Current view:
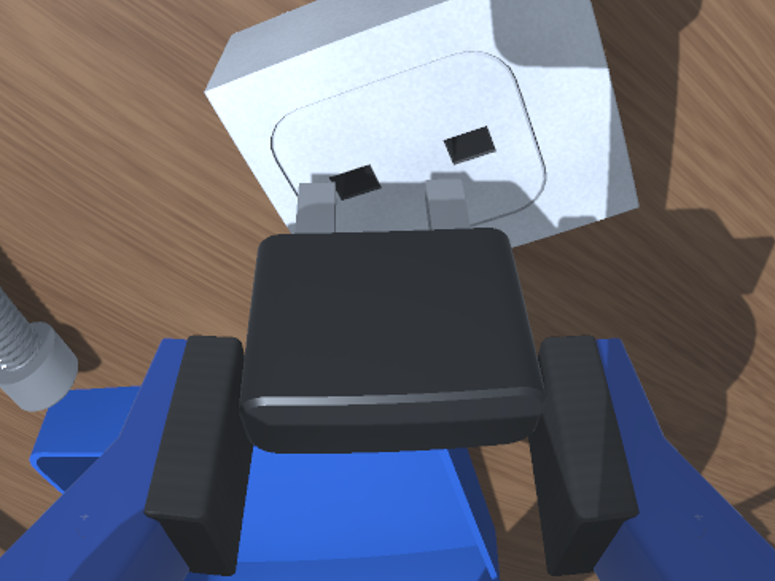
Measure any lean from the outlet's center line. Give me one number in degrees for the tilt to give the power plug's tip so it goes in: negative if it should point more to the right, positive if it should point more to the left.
-3°
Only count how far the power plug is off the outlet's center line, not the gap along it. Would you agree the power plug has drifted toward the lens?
No
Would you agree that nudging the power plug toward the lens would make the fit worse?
No
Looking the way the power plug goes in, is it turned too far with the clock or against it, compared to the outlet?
With it
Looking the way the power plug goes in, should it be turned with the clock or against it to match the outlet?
Against it
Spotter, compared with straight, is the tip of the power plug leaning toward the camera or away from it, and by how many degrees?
Toward the camera, 4°
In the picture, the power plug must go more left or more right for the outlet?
More right
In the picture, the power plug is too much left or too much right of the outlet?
Too much left
